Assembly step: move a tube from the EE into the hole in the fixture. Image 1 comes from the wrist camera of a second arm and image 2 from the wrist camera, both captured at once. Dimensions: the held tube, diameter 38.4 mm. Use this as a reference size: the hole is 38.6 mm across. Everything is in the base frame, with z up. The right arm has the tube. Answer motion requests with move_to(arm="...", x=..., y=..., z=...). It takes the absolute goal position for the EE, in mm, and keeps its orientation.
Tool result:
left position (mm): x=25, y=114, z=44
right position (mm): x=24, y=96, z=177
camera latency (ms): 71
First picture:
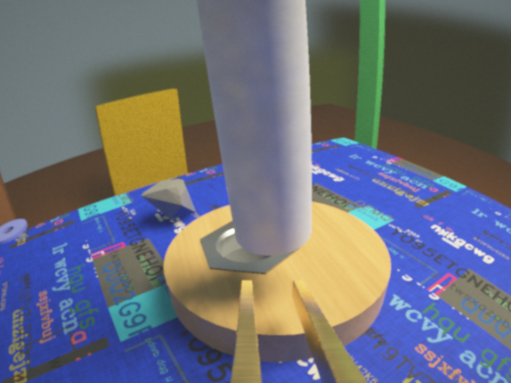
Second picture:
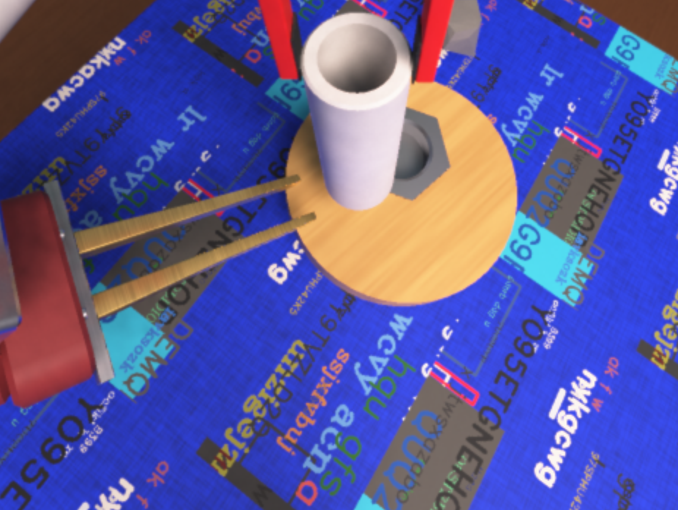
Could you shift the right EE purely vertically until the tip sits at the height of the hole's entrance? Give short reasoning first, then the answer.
Now at x=24, y=96, z=177
Move by x=0, y=0, z=-33
x: 24 + 0 = 24
y: 96 + 0 = 96
z: 177 - 33 = 144
Answer: move_to(arm="right", x=24, y=96, z=144)
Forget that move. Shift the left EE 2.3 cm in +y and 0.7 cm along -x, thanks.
move_to(arm="left", x=18, y=137, z=44)
